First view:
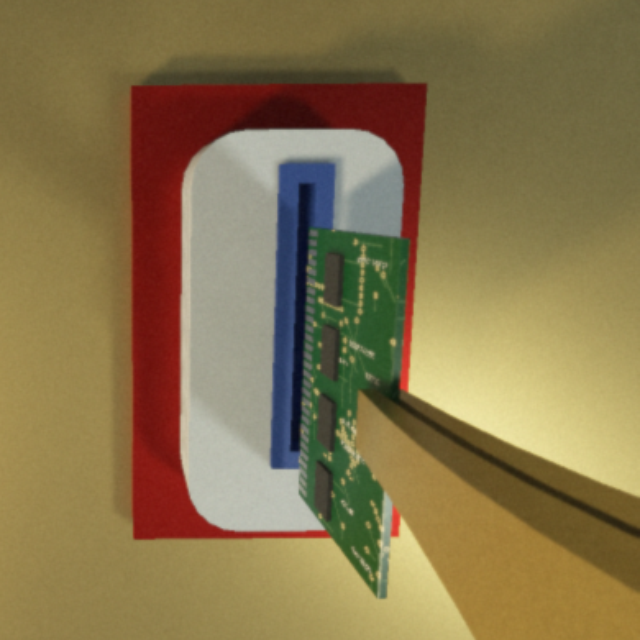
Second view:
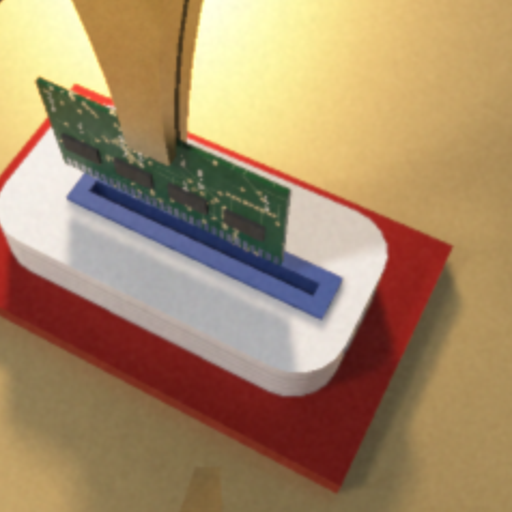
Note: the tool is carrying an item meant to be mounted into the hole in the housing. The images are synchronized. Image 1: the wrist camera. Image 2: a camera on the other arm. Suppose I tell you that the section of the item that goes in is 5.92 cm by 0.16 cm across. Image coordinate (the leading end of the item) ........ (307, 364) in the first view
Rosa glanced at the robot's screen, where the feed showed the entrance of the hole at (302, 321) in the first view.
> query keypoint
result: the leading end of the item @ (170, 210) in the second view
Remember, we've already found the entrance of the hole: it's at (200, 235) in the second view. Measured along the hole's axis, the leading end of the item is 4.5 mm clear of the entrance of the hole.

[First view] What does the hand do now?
Tilt the item's back end 4.1° left, pivoting on its leading end. Move the item 8 mm up in the image. Then push it straight in.
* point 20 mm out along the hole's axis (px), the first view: (339, 347)
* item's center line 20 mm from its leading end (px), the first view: (354, 398)
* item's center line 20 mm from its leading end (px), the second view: (162, 165)
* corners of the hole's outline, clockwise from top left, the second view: (96, 180), (320, 283), (313, 296), (88, 191)
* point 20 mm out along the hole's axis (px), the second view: (198, 188)
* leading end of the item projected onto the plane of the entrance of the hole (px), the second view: (171, 220)
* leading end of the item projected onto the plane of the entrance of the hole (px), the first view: (299, 357)
